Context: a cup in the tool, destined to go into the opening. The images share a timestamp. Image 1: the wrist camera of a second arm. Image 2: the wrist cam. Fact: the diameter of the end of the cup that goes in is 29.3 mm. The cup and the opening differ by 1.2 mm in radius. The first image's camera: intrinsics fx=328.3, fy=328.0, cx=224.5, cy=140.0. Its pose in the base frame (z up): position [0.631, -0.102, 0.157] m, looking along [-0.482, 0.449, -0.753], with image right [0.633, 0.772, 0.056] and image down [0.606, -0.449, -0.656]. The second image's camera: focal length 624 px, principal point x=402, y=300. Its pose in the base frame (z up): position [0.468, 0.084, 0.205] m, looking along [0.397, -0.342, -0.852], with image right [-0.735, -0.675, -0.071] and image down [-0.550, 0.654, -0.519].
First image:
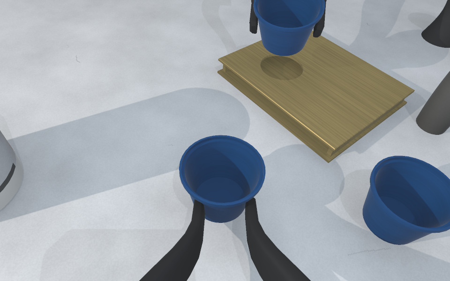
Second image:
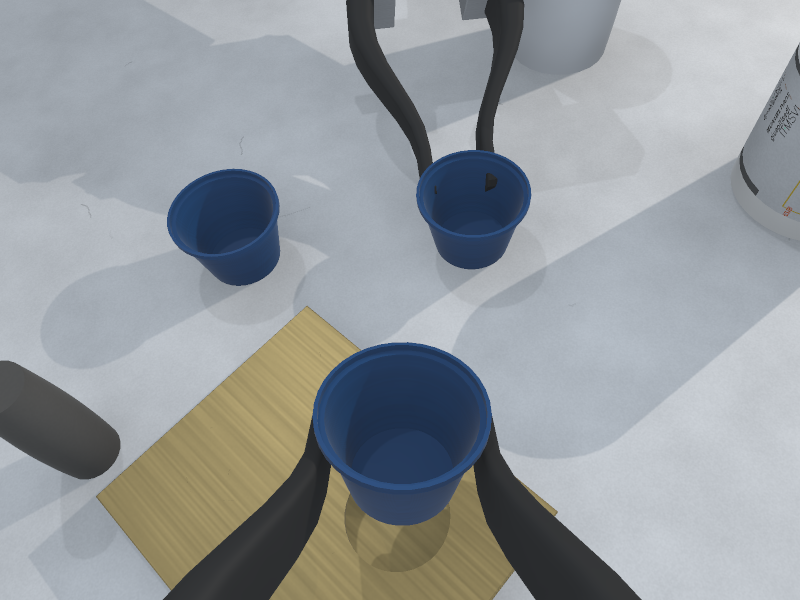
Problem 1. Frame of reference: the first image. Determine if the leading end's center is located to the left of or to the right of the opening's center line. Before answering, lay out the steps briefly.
Leading end at x=283, y=39, opening at x=281, y=66
Gap along the axis ≈ 25.3 mm
Pushed straight in, it lands at x=277, y=70
Its miss has a component of 3.9 px to the left
Scale that way ≈ 1.38 px/mm
Offset = 3.9 / 1.38 = 2.8 mm
=> Left
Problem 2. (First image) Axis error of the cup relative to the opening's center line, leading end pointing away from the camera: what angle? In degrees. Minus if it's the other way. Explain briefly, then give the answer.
If it were straight, the cup would be seen about 59° from end-on
It's seen about 45° from end-on
Its top leans 59 - 45 = 14° nearer to the camera, so its leading end points further from the camera
=> 14
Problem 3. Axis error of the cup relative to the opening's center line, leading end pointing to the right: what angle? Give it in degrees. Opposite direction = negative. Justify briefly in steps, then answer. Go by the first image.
Leading end at x=283, y=39
20 mm back along its center line: x=287, y=15
If it were straight, that would be at x=289, y=10
The difference has a component of 1.4 px to the left
At about 1.63 px/mm, that's 1.4 / 1.63 = 0.9 mm
Its top leans asin(0.9 / 20) = 3° that way, so its leading end points to the right
=> 3
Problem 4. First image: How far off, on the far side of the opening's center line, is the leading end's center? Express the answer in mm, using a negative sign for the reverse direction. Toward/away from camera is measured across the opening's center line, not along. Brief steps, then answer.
The first image: leading end at x=283, y=39, opening at x=281, y=66
The second image: leading end at x=402, y=473, opening at x=397, y=514
Let g be the gap along the axis, d the offset away from the first image's camera, and s the offset to the right in the first image
s ≈ -2.8 mm
In the first image it looks 17.7 mm out along the axis: 0.82 g + 0.57 d = 17.7
In the second image it looks 9.3 mm out along the axis: 0.23 g - 0.88 d + 0.42 s = 9.3
Solving: g = 25.3 mm, d = -5.3 mm
=> -5.3
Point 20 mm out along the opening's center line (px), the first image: x=287, y=42
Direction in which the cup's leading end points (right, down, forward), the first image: [0.05, 0.46, 0.89]
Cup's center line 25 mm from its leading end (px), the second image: x=402, y=418
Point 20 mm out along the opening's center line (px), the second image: x=391, y=498
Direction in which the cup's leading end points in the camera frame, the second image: [0.00, 0.72, 0.70]
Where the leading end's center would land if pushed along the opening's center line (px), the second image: x=408, y=497
